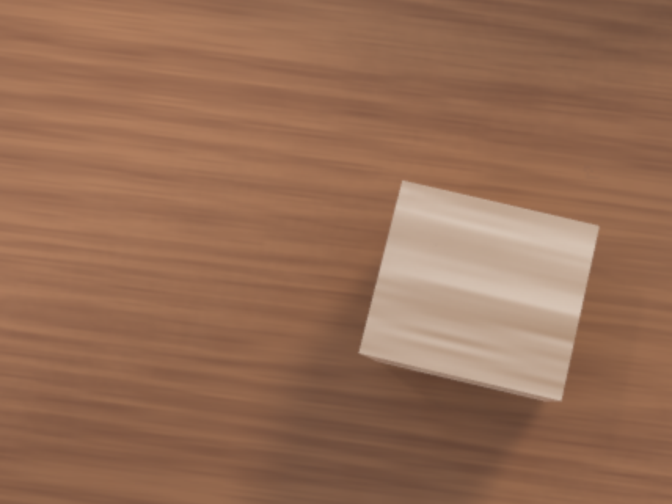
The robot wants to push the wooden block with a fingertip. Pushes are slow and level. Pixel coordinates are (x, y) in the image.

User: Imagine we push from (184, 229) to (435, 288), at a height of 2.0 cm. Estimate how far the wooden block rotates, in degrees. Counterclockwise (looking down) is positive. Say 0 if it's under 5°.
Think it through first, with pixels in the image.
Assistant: In the image, it goes mostly right.
The center of mass is at (479, 299).
The push's line passes through the center of mass.
Pushing right, through the center of mass, slides it with almost no turn.
Answer: 0
